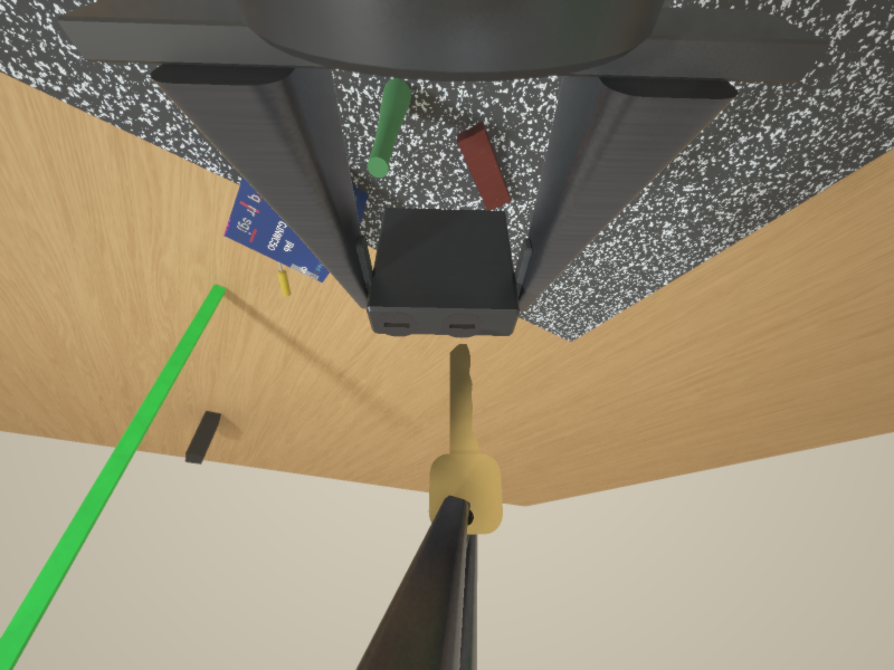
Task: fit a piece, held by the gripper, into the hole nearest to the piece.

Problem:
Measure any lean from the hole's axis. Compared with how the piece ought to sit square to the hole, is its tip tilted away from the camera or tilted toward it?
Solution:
Toward it

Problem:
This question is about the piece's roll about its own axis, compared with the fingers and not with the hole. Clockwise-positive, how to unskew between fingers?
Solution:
-15°

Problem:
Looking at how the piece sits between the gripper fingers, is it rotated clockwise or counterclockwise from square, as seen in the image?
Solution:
Clockwise

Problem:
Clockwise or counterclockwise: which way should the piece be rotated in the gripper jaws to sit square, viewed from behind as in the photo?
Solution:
Counterclockwise
